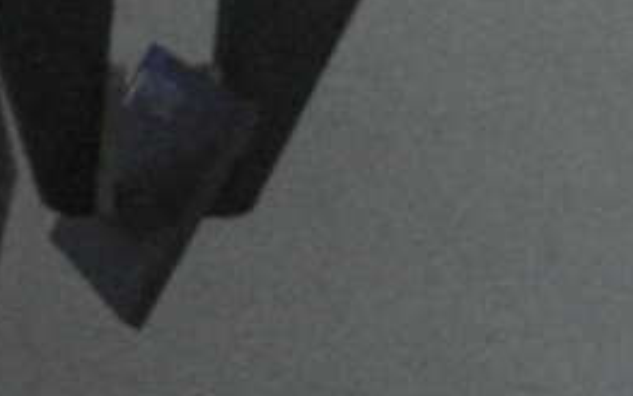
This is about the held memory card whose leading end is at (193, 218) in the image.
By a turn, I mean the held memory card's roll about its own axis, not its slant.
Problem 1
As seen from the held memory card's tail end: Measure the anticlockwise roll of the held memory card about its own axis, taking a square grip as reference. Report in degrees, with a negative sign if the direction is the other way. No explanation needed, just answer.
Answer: 25

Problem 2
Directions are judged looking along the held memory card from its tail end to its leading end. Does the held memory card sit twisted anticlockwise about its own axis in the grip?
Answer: yes
